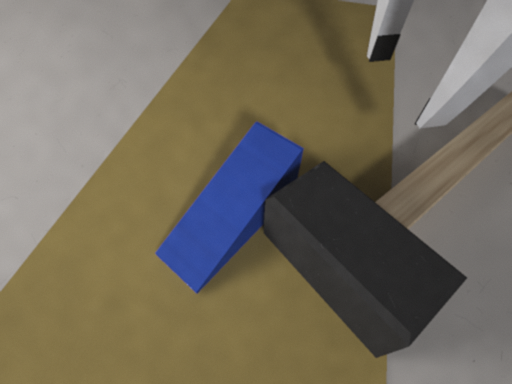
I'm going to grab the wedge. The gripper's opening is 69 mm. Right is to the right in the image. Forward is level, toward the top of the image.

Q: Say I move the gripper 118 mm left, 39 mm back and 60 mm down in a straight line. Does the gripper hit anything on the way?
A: Yes
